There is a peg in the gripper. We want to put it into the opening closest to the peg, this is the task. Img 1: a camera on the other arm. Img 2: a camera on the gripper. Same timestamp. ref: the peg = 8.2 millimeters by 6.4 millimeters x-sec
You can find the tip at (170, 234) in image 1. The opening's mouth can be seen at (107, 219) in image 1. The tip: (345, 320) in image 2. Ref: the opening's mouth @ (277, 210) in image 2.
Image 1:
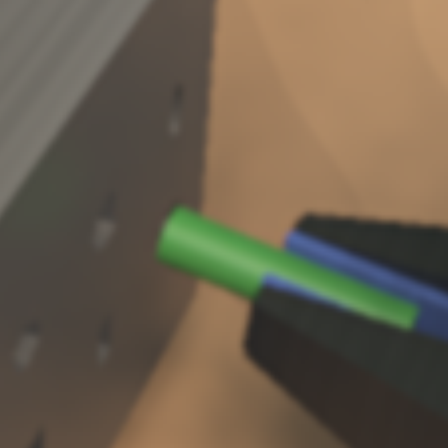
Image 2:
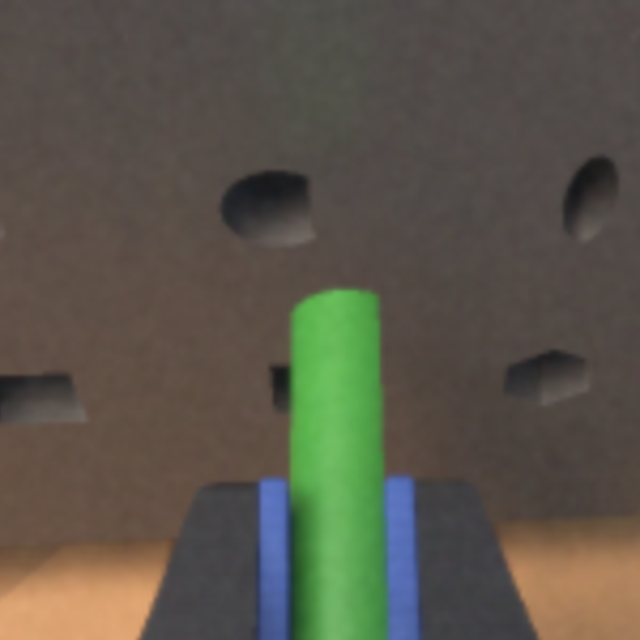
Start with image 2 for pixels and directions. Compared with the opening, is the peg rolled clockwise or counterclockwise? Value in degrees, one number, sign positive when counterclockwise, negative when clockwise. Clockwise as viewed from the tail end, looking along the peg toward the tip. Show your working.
Across its tip, its midline runs from (303, 320) to (388, 320)
Matched to the opening, that would run from (303, 320) to (388, 319)
So it's rolled about 1° clockwise
Answer: -1
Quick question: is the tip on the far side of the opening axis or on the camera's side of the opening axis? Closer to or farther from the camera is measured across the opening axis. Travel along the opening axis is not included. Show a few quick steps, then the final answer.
Image 2: tip at (345, 320), opening at (277, 210)
Image 1: tip at (170, 234), opening at (107, 219)
Let g be the gap along the axis, d the offset away from image 2's camera, and s the offset to the right in image 2
s ≈ 4.8 mm
In image 2 it looks 8.2 mm out along the axis: 0.76 g + 0.65 d - 0.02 s = 8.2
In image 1 it looks -0.9 mm across the axis (down is positive): 0.66 d - 0.75 s = -0.9
Solving: g = 7.4 mm, d = 4.1 mm
Answer: Far side
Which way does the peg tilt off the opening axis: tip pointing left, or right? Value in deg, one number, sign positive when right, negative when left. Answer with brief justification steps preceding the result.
Tip at (345, 320)
20 mm back along its center line: (350, 568)
If it were straight, that would be at (359, 561)
The difference has a component of 8.2 px left
At about 14.64 px/mm, that's 8.2 / 14.64 = 0.6 mm
Its tail end leans asin(0.6 / 20) = 2° that way, so its tip points right
Answer: 2
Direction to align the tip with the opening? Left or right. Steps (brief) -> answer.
Tip at (345, 320), opening at (277, 210)
Gap along the axis ≈ 7.4 mm
Pushed straight in, it lands at (341, 243)
Its miss has a component of 62.7 px right
Scale that way ≈ 13.06 px/mm
Offset = 62.7 / 13.06 = 4.8 mm
Answer: Left
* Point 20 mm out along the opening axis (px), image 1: (243, 267)
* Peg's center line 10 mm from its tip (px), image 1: (235, 262)
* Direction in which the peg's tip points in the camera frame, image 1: [-0.91, -0.34, 0.25]
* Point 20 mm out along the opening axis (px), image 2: (283, 439)
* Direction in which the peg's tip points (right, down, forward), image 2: [-0.04, -0.90, 0.42]
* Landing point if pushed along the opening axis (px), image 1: (121, 217)
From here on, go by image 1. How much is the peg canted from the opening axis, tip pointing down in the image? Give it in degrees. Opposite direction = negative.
-4
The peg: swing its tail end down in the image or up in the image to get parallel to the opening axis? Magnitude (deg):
Up, 4 deg
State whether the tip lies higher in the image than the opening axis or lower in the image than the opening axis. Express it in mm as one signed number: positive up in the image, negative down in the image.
0.9
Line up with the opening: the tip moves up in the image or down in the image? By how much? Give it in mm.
Down, 0.9 mm
